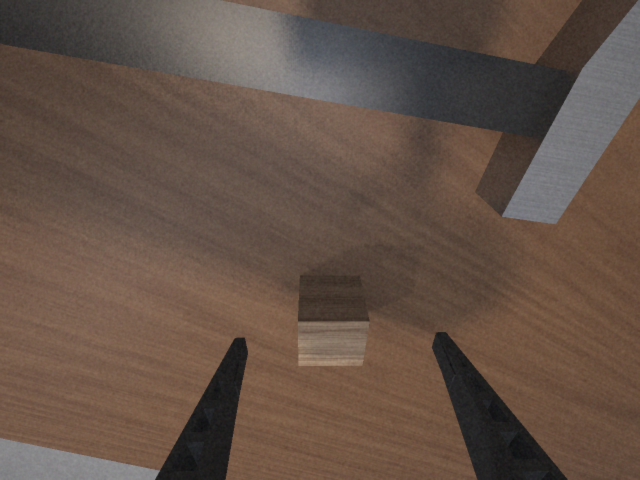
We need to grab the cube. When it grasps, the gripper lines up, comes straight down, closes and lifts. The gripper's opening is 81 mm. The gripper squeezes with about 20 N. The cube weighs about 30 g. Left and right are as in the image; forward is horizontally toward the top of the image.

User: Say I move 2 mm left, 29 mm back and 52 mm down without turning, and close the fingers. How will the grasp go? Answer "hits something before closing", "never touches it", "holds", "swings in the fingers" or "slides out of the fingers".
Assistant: holds

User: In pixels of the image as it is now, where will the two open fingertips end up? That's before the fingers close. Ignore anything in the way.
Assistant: (264, 306) and (393, 303)
